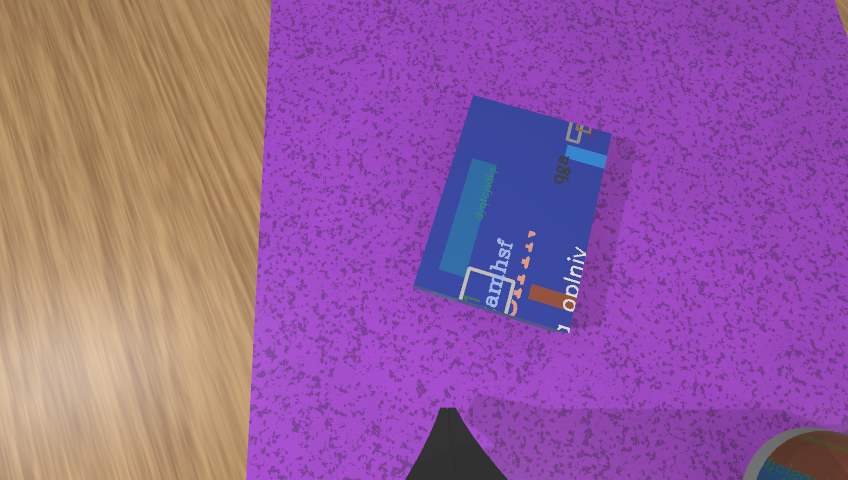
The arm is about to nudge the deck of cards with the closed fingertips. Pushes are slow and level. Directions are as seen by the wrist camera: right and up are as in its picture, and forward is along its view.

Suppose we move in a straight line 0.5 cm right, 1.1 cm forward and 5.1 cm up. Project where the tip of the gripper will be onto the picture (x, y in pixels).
[458, 272]

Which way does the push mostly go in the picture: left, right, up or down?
up

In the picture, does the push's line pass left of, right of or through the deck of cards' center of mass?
Left of it

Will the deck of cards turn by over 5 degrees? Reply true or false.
true
